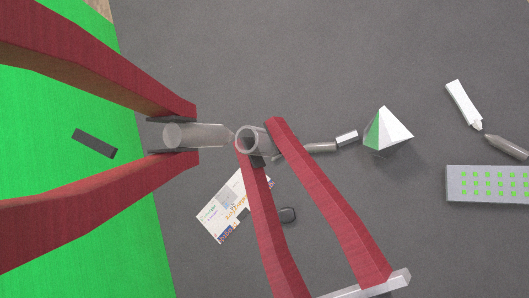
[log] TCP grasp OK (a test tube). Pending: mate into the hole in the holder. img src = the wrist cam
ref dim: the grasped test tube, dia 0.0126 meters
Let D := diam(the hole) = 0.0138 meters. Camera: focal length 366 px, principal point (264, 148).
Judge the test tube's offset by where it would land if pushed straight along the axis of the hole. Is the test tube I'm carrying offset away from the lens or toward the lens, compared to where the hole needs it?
It's offset away from the lens.
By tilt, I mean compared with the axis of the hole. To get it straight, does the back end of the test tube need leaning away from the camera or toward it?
Away from the camera
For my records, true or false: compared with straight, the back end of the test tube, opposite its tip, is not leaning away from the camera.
True
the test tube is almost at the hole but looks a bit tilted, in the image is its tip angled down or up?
its tip is angled up.
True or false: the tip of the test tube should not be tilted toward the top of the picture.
True
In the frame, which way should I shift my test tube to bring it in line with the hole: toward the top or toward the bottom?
bottom
